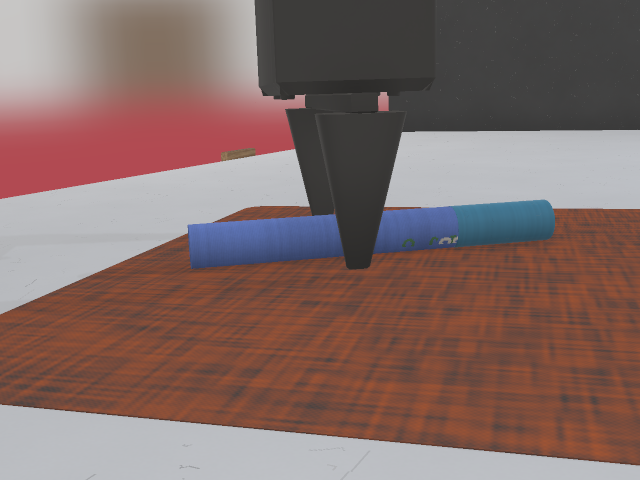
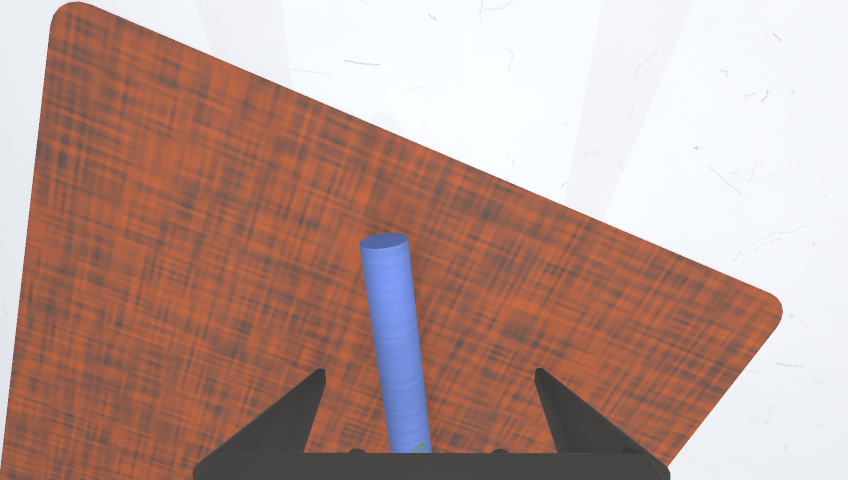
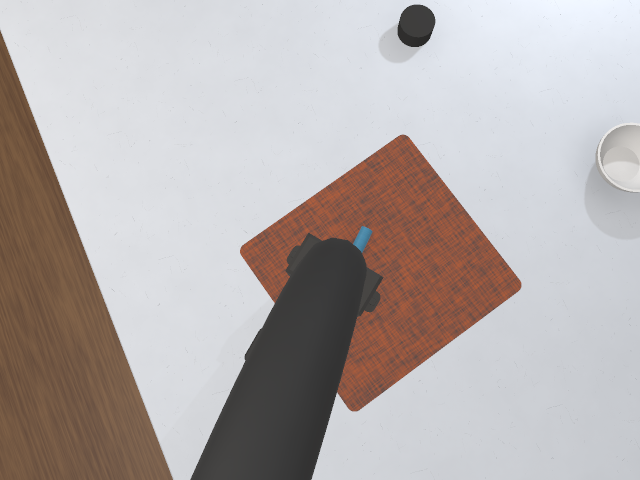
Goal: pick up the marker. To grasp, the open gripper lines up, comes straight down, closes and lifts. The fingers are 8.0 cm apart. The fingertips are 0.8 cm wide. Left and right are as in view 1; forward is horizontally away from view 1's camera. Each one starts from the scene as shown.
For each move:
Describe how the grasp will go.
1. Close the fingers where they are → It's held firmly, and lifts cleanly.
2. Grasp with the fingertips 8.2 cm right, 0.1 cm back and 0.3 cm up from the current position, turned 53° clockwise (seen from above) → It slips out as the fingers close.
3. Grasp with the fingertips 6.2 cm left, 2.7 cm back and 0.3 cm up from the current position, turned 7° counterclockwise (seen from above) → The fingers miss it, and close on air.
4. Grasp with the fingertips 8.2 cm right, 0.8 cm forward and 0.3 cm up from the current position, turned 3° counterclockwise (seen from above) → It's held firmly, and lifts cleanly.
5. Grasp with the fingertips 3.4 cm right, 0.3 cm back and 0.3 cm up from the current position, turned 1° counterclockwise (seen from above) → It's held firmly, and lifts cleanly.
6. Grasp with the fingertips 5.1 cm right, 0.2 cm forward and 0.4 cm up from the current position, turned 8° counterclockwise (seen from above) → It's held firmly, and lifts cleanly.
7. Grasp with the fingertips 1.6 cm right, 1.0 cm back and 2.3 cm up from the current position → The fingers miss it, and close on air.
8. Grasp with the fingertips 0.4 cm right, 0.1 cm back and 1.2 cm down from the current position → A finger hits the table on the way in.
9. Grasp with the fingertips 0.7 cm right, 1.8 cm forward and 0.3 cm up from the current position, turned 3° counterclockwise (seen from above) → It's held firmly, and lifts cleanly.
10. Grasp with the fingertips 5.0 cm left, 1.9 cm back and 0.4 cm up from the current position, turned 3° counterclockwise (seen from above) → It's held firmly, and lifts cleanly.
